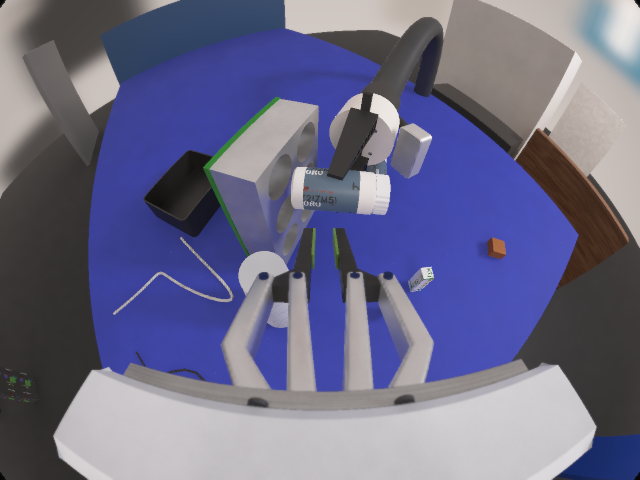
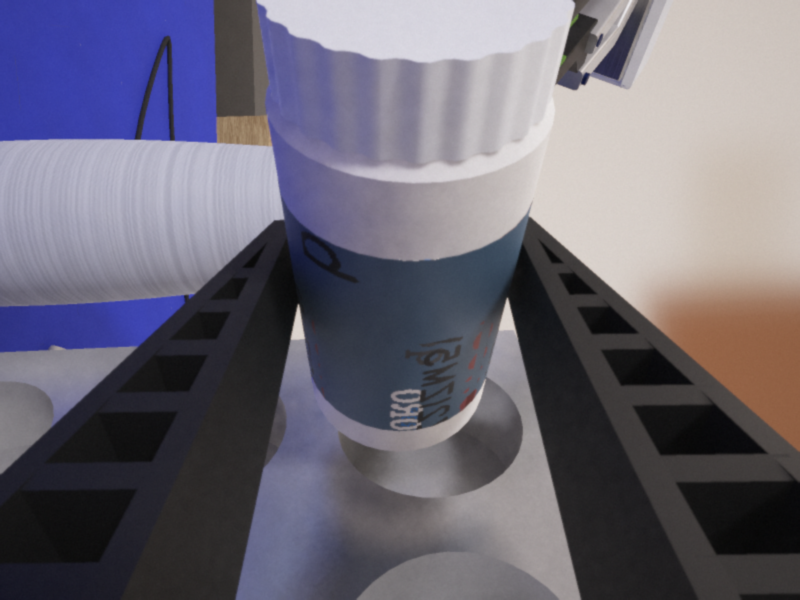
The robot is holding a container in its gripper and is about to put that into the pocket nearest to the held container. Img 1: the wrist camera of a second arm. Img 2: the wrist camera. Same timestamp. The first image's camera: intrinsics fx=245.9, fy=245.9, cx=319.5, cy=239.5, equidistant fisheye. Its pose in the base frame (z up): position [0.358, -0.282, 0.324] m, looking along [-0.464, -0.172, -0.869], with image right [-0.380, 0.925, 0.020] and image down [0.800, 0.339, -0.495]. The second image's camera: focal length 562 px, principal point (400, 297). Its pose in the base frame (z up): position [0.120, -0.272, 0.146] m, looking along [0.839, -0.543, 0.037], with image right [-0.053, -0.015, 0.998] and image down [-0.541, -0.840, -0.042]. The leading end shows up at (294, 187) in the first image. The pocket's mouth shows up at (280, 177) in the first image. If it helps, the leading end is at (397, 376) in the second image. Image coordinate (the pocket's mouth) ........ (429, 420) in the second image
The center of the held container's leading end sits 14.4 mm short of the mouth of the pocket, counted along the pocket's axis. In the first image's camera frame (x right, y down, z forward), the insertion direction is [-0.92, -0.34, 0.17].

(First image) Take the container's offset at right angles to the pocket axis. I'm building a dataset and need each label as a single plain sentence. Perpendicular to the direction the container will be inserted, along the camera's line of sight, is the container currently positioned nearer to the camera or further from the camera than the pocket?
It is positioned further from the camera.
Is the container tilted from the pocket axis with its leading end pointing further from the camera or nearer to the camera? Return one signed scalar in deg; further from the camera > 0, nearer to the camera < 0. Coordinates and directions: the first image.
-9
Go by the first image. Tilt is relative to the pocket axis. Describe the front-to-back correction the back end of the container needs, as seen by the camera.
Leaning toward the camera
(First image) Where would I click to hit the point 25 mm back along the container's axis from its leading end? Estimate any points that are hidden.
(320, 189)
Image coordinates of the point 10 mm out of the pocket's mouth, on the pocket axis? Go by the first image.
(290, 180)
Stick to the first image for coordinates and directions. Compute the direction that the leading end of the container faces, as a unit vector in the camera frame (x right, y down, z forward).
[-0.99, -0.08, 0.06]
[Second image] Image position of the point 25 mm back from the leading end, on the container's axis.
(400, 309)
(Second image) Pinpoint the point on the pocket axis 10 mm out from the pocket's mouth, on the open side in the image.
(430, 390)
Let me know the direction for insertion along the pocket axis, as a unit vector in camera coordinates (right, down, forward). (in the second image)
[0.01, 0.84, 0.54]
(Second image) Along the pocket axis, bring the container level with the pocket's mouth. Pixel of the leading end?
(398, 420)
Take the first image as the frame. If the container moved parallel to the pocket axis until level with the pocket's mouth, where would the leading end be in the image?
(281, 183)
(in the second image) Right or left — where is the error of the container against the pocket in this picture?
Left
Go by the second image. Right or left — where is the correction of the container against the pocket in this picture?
Right
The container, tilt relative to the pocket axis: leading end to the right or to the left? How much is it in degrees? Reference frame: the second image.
3 degrees left
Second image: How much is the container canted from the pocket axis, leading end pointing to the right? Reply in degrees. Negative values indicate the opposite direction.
-3
